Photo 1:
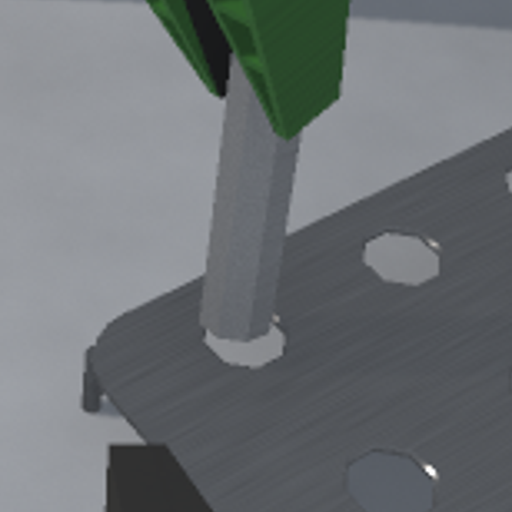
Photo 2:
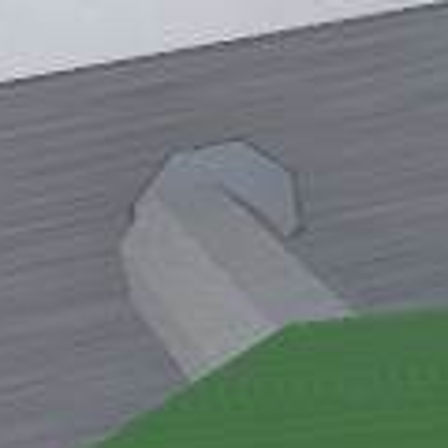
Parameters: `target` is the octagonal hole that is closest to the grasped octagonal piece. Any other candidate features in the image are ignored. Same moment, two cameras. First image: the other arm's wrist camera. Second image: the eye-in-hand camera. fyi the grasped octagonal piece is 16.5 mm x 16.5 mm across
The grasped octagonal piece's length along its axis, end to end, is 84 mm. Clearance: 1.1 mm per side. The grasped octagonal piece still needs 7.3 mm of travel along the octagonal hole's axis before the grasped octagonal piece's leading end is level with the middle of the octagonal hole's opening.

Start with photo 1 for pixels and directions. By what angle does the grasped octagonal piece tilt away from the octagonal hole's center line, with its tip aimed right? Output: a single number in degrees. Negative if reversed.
2

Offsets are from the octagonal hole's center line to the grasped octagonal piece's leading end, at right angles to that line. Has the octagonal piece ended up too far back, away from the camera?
No

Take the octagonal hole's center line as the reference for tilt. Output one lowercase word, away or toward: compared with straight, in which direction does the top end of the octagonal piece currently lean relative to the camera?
away

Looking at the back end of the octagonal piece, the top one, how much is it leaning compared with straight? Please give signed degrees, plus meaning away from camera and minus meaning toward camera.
+11°

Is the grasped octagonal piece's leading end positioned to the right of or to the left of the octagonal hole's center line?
Left
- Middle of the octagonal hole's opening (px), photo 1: x=245, y=334
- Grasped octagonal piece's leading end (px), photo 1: x=235, y=319
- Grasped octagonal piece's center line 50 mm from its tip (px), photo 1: x=261, y=135
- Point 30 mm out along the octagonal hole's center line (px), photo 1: x=263, y=247
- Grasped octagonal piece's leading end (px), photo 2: x=196, y=255
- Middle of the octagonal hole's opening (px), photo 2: x=220, y=221
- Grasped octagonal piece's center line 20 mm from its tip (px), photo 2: x=247, y=310
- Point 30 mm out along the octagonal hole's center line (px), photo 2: x=274, y=351
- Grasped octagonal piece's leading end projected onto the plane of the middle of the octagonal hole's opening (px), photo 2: x=185, y=226
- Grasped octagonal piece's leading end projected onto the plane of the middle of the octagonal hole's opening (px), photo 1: x=231, y=339
